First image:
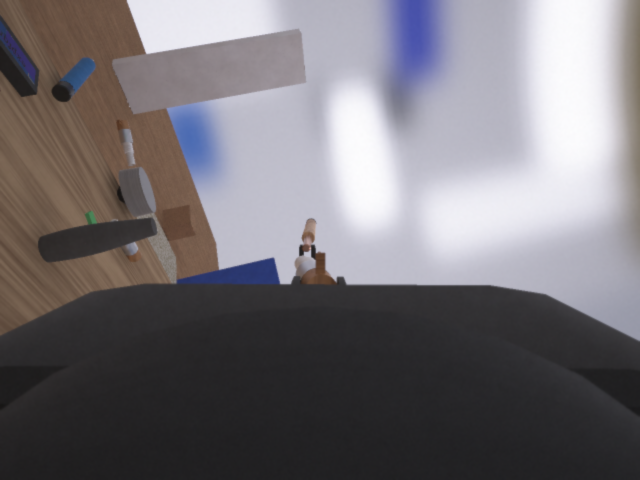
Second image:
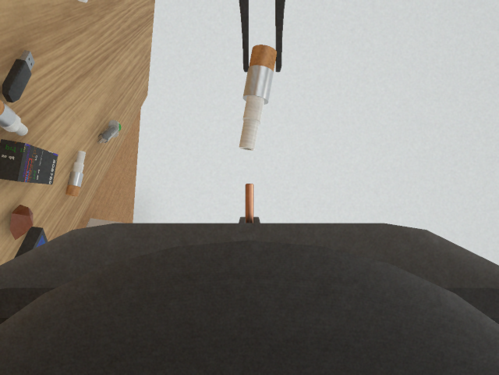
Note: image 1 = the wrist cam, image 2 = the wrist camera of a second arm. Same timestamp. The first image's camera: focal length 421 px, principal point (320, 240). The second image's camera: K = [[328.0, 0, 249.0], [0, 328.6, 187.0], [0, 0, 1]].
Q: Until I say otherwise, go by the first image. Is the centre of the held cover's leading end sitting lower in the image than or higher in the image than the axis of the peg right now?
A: lower
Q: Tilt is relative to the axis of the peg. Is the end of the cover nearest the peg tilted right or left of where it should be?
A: left
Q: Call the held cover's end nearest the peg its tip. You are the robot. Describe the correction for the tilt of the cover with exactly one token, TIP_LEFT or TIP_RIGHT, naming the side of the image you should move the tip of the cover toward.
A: TIP_RIGHT
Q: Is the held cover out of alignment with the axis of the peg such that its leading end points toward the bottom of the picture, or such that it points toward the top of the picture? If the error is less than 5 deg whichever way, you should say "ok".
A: ok
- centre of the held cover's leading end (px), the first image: (302, 263)
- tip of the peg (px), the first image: (306, 248)
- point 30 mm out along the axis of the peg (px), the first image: (304, 257)
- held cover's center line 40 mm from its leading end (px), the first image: (314, 280)
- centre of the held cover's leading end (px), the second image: (246, 148)
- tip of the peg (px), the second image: (249, 183)
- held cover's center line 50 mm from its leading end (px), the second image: (262, 64)
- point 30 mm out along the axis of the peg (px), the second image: (249, 133)
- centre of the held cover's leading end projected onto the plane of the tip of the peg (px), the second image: (246, 182)
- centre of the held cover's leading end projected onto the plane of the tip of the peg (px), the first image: (303, 257)
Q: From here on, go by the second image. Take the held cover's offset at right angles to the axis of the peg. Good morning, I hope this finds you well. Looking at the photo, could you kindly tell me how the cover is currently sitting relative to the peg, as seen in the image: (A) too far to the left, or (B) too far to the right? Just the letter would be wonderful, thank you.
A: A
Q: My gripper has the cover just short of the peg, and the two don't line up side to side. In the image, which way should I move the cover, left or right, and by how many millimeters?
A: Right, 1.6 mm
